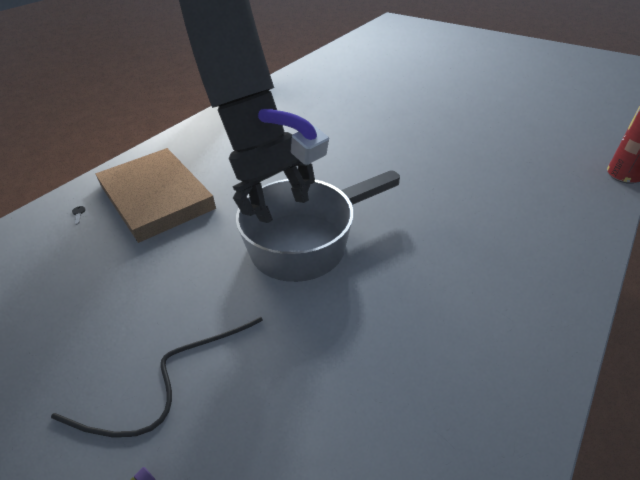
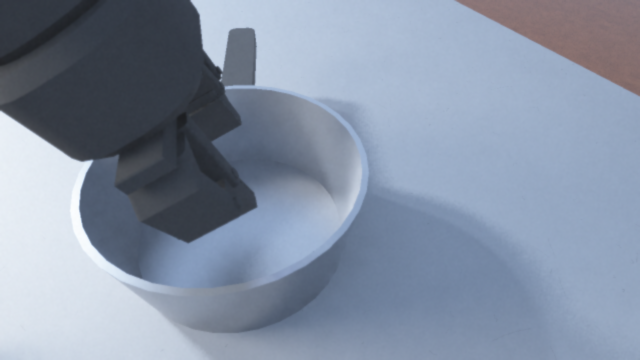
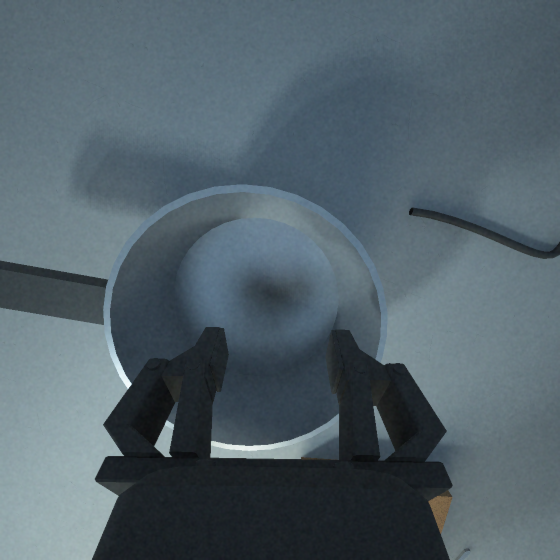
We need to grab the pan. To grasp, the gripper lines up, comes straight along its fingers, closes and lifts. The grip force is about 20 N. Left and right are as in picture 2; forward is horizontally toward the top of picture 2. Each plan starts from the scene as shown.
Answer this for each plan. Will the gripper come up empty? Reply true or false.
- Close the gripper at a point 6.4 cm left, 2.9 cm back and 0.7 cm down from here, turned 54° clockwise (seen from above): true
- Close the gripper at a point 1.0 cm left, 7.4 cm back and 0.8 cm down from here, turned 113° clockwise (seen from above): true
